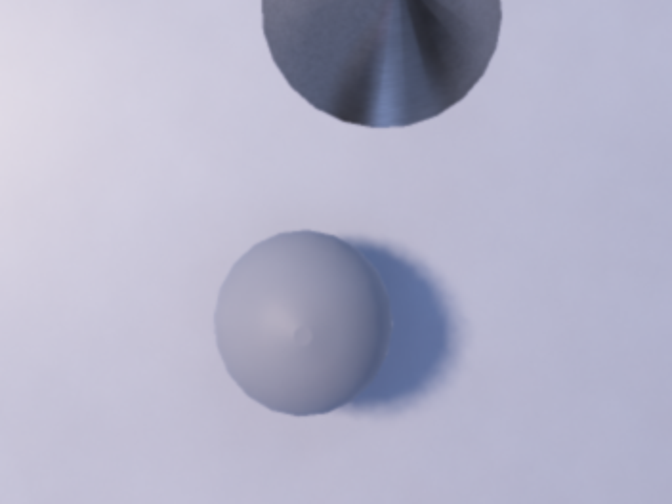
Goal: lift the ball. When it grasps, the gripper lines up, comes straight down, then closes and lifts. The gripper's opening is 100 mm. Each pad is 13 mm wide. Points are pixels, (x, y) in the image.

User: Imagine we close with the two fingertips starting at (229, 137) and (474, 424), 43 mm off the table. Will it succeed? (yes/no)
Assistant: no
